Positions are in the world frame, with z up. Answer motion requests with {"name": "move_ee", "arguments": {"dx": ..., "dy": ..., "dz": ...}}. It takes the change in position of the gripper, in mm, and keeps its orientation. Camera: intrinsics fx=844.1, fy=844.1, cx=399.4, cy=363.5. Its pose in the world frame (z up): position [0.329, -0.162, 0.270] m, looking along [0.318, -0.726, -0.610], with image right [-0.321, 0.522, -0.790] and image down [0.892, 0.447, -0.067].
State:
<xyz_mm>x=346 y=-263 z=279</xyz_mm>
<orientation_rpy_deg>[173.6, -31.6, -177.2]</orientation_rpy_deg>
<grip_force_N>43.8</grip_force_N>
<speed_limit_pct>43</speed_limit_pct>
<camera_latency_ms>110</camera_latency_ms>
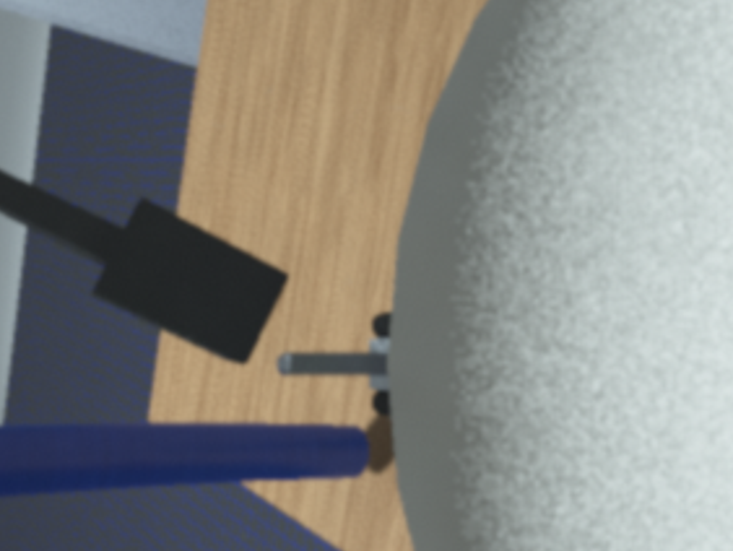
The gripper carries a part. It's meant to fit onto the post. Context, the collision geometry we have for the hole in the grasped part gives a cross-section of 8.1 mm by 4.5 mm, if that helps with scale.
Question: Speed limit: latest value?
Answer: 43%

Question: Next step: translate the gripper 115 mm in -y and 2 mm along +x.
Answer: {"name": "move_ee", "arguments": {"dx": 2, "dy": -115, "dz": 0}}
